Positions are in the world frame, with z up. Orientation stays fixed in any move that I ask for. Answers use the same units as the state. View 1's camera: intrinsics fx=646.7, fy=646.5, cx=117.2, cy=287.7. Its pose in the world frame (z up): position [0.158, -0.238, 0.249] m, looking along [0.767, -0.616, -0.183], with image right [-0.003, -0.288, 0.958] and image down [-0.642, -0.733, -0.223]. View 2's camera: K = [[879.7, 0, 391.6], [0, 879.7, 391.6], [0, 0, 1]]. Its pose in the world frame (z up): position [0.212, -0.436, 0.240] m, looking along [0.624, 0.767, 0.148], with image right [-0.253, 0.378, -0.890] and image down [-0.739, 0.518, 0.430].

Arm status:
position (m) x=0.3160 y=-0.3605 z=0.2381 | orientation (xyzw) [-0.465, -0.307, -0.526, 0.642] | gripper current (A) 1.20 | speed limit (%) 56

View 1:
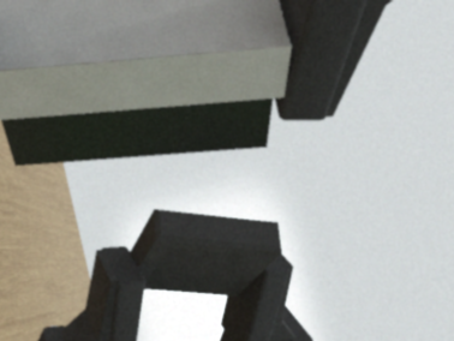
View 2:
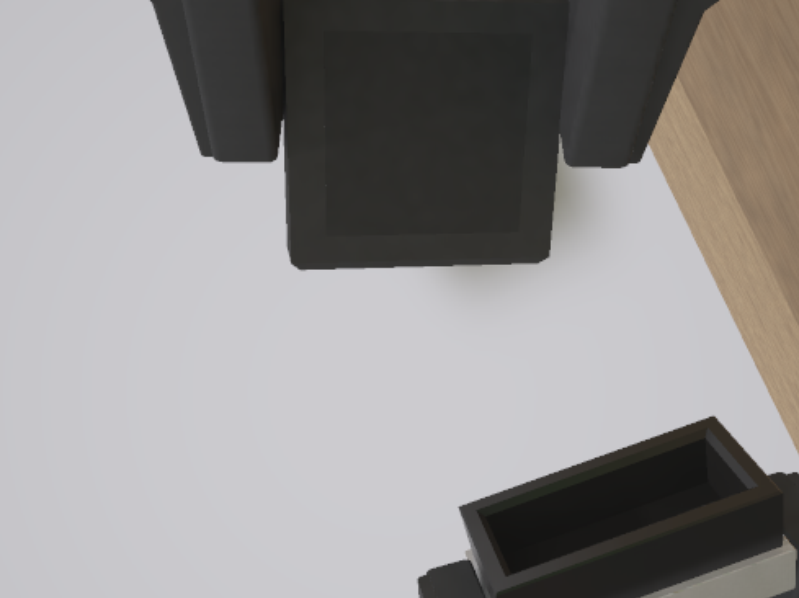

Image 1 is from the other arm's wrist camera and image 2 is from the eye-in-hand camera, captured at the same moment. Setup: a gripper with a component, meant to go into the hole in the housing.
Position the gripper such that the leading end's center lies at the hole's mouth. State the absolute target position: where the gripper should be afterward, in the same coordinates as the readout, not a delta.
x=0.2926 y=-0.3118 z=0.2271
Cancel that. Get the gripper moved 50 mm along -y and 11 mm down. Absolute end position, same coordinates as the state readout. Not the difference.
x=0.3160 y=-0.4105 z=0.2271
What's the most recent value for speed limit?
56%
